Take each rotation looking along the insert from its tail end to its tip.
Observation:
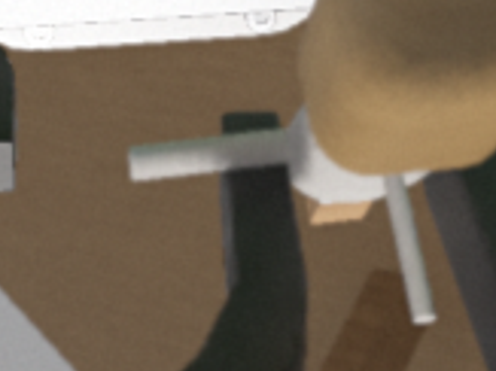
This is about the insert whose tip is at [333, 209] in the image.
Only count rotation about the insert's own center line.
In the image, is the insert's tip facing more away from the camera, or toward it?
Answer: away
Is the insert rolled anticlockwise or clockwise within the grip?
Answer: anticlockwise
